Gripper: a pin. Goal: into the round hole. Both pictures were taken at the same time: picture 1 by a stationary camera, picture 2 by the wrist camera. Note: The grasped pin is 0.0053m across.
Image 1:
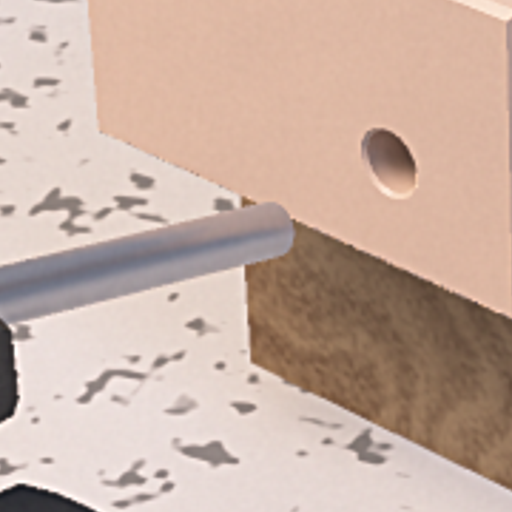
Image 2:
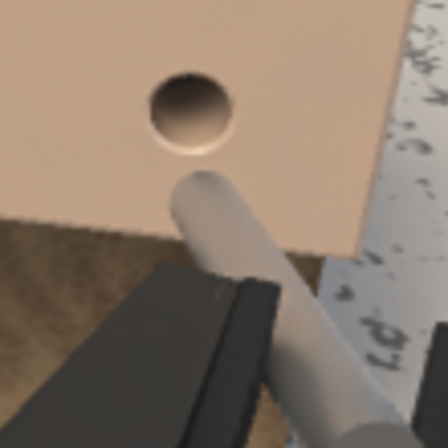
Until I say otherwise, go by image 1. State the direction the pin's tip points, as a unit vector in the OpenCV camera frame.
[0.61, -0.15, 0.77]
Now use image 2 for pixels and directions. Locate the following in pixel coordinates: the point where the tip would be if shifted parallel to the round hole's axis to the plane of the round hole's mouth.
(191, 114)
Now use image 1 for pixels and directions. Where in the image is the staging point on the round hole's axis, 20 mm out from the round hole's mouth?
(243, 244)
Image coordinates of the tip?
(272, 229)
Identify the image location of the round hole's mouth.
(389, 163)
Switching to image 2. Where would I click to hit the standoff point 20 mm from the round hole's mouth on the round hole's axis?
(208, 227)
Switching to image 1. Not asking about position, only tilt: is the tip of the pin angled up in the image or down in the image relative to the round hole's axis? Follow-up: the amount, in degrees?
down, 10°
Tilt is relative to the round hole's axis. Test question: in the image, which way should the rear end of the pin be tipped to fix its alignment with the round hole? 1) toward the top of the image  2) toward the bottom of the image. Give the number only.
2
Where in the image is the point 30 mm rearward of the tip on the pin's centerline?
(47, 285)
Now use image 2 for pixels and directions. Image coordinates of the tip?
(204, 204)
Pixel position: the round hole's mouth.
(191, 113)
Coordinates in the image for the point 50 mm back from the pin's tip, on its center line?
(336, 411)
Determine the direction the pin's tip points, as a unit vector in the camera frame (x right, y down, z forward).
[-0.33, -0.31, 0.89]
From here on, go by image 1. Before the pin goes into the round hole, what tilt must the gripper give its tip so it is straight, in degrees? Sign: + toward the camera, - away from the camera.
+11°
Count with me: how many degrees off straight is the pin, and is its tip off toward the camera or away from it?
11 degrees, away from the camera.
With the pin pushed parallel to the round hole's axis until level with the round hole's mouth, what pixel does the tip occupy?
(389, 164)
